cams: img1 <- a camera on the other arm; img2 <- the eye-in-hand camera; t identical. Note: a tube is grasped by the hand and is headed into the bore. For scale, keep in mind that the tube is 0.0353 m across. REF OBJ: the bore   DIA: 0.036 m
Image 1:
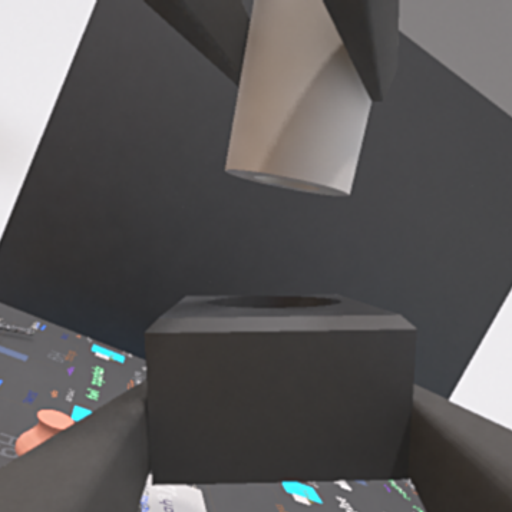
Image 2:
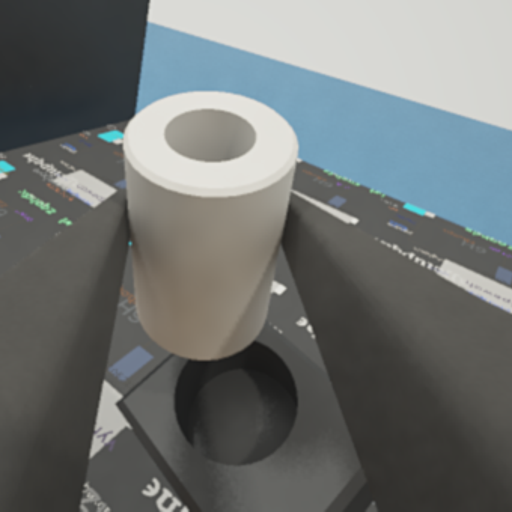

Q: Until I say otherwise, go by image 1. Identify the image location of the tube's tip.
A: (287, 183)
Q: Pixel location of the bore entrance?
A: (273, 301)
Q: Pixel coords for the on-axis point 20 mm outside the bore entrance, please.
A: (273, 224)
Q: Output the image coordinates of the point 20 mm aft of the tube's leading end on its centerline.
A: (302, 106)
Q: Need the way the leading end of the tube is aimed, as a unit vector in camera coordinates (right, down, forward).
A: [-0.19, 0.95, 0.25]
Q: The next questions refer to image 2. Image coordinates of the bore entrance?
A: (234, 395)
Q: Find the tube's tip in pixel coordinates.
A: (201, 298)
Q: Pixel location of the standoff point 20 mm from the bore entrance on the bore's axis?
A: (224, 362)
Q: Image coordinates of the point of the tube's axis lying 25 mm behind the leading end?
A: (204, 233)
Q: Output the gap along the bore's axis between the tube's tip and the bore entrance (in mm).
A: 32.0
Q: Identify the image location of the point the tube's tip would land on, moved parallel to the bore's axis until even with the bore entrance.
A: (218, 355)
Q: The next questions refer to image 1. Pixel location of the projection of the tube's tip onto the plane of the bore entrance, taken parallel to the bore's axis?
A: (286, 297)
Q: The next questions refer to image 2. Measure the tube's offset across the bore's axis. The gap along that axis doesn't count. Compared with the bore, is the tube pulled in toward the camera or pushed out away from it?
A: Pushed out
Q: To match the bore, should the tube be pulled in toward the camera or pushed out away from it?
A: Pulled in
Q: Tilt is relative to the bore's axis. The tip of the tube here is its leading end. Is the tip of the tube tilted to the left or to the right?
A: The tip is tilted to the left.
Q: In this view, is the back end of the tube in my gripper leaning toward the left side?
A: No
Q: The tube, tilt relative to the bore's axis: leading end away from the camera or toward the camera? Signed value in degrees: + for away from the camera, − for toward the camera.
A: -1
